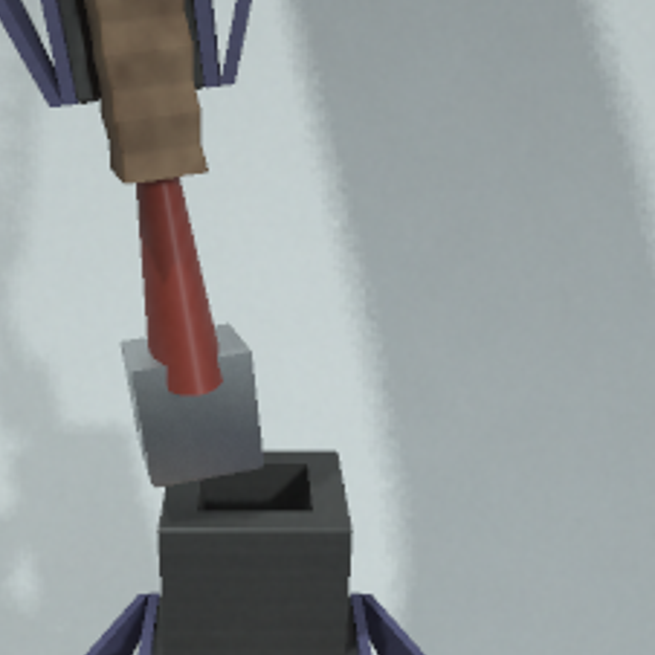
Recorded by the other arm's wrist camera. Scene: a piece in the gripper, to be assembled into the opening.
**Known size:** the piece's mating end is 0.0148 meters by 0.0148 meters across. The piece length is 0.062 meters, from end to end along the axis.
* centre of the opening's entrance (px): [255, 486]
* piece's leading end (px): [199, 458]
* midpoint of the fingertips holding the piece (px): [144, 95]
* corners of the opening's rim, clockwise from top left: [202, 463], [307, 463], [312, 511], [197, 511]
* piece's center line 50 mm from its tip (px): [134, 25]
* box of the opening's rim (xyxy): [197, 463, 312, 511]
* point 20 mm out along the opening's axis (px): [255, 347]
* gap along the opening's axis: 6 mm
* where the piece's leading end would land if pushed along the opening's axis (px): [201, 498]
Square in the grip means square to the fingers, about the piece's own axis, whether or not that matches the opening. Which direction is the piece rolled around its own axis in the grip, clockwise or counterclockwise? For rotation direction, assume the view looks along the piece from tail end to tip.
counterclockwise
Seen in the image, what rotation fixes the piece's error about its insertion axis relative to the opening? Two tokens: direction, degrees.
clockwise 12
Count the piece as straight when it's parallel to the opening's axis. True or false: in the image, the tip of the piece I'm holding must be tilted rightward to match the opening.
False
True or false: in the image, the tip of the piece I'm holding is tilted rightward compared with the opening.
True
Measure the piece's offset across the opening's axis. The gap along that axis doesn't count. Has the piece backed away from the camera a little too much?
No
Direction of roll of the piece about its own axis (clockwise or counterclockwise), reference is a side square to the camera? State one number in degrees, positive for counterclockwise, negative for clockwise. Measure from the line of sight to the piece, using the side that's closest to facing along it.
+6
